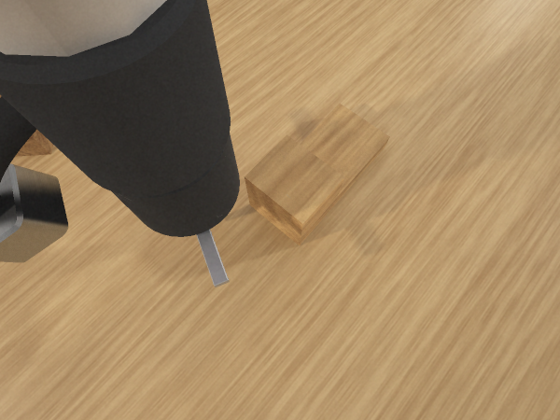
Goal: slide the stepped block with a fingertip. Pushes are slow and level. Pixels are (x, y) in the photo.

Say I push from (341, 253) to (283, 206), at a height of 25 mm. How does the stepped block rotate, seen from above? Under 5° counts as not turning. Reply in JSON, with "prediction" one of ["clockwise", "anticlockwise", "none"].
{"prediction": "clockwise"}
